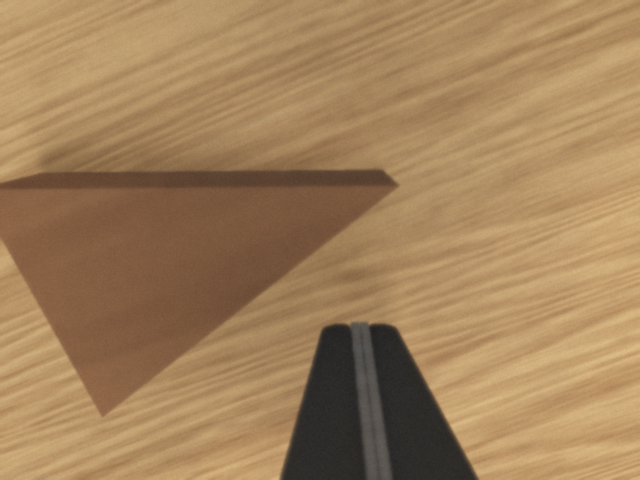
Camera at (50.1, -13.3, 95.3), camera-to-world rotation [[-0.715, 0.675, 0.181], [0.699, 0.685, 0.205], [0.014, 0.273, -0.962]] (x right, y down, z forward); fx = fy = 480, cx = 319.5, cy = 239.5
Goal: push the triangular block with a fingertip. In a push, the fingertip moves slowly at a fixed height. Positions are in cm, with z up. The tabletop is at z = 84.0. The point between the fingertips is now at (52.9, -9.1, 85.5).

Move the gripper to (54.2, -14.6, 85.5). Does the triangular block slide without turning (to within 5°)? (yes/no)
no
